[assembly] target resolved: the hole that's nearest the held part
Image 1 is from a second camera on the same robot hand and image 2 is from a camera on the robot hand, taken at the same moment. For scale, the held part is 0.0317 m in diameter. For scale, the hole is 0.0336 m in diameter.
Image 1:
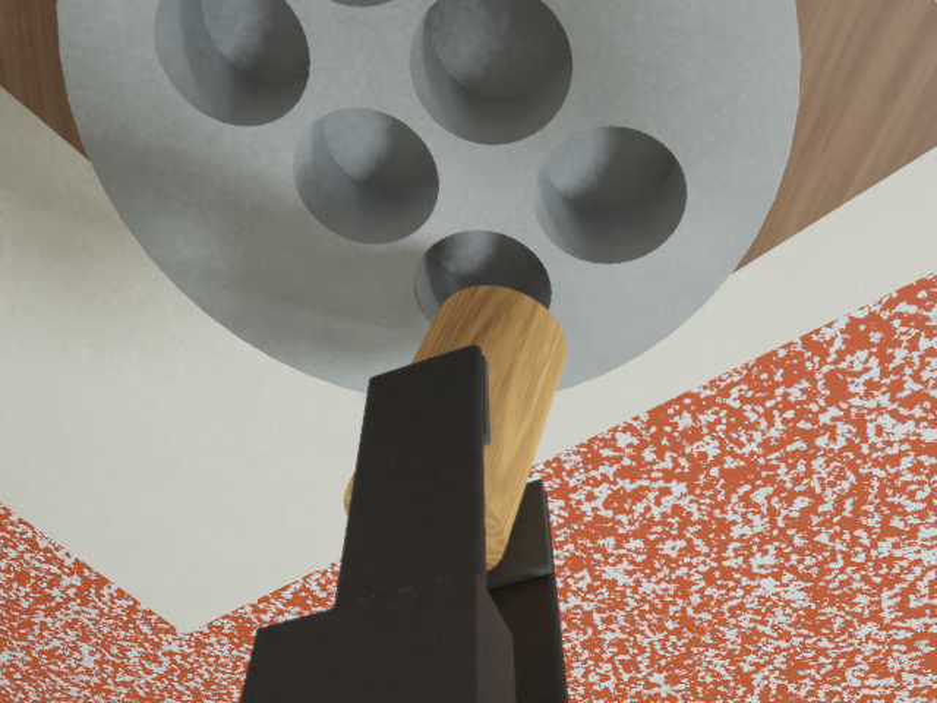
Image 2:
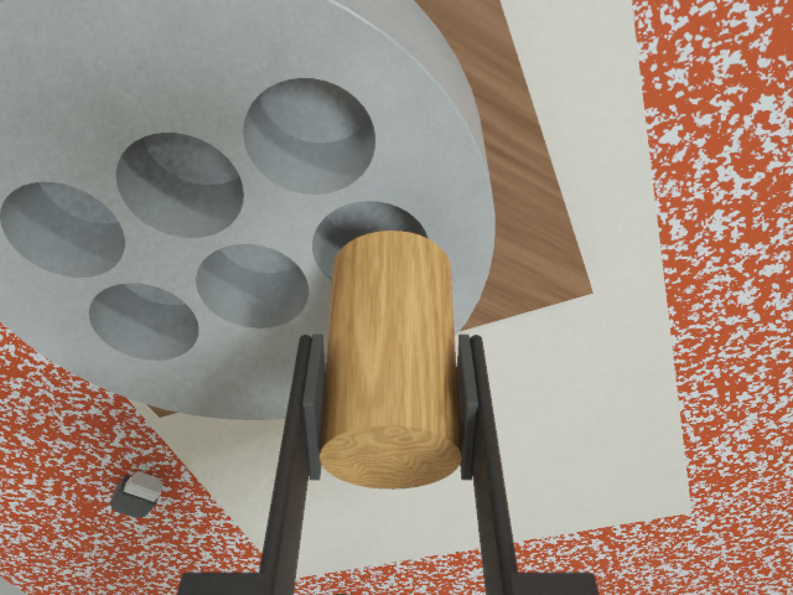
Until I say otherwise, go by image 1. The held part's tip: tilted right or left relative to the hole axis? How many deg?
right, 9 deg
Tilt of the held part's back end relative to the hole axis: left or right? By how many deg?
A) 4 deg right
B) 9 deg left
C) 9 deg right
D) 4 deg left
B
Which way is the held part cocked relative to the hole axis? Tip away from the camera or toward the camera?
toward
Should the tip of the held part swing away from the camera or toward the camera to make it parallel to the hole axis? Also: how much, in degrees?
away, 5 deg
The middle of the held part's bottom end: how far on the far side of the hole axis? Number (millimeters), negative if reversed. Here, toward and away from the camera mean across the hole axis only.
+3
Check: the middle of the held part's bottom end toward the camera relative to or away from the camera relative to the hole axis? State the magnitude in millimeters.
away, 3 mm
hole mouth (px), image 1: (482, 291)
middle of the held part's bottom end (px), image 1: (499, 341)
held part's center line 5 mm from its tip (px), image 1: (493, 355)
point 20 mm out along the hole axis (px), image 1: (471, 340)
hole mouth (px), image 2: (370, 249)
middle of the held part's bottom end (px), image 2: (392, 271)
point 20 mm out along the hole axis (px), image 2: (369, 296)
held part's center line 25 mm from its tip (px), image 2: (391, 348)
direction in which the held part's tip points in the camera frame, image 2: [0.00, -0.79, 0.62]
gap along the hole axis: 14 mm
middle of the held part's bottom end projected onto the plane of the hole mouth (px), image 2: (392, 239)
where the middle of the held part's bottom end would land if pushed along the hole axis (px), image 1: (505, 307)
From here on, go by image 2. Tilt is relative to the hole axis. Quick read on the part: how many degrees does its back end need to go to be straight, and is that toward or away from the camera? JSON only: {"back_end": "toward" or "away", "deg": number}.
{"back_end": "toward", "deg": 10}
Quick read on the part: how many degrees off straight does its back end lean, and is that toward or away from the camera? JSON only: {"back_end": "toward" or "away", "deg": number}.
{"back_end": "away", "deg": 10}
